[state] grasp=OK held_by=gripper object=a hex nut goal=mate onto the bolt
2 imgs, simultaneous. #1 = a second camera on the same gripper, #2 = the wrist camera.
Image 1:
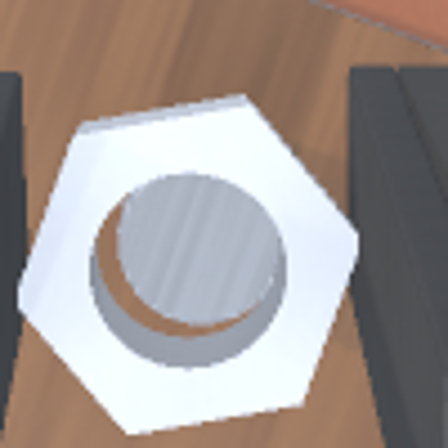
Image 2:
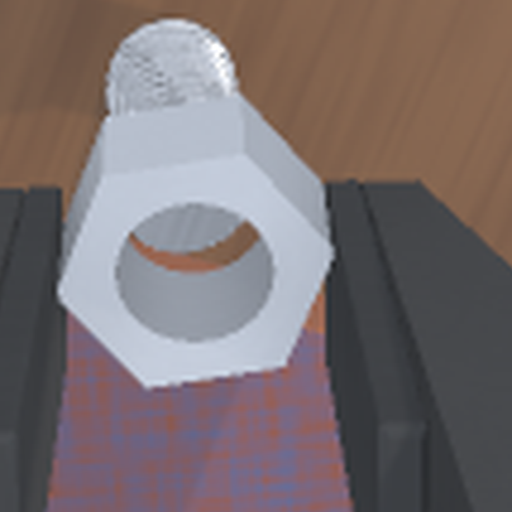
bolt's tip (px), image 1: (201, 243)
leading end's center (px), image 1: (188, 247)
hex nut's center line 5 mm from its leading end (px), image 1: (188, 261)
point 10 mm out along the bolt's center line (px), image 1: (195, 275)
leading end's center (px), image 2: (193, 207)
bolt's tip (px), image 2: (182, 193)
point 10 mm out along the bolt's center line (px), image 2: (189, 267)
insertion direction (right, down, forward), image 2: [-0.05, -0.35, 0.93]
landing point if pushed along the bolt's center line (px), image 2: (192, 194)
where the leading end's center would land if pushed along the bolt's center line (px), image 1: (189, 242)

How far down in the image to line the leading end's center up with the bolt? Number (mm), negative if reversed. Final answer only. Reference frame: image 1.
0

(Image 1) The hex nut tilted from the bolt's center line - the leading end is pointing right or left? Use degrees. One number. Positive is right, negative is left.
-2

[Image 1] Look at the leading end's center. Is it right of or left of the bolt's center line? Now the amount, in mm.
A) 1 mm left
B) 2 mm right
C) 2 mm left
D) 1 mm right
A

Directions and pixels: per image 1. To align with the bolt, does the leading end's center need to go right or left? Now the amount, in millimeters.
right, 1 mm
